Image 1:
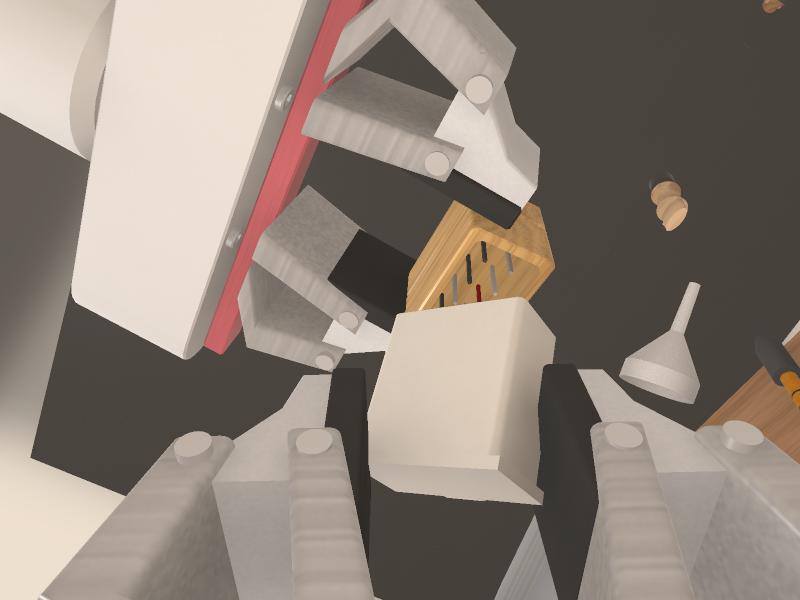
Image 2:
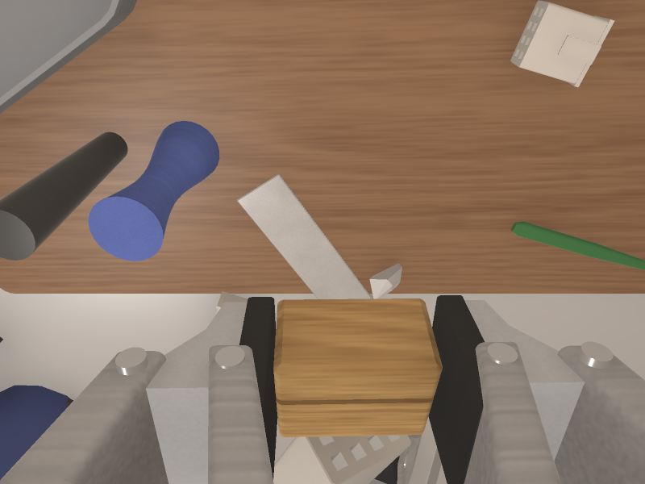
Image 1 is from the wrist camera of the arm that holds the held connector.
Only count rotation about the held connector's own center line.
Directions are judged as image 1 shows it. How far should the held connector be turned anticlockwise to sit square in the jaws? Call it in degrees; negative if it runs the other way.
-35

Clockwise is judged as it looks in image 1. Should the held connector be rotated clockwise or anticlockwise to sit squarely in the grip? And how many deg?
clockwise, 35 degrees

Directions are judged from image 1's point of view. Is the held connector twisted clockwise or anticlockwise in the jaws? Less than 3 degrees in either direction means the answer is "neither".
anticlockwise
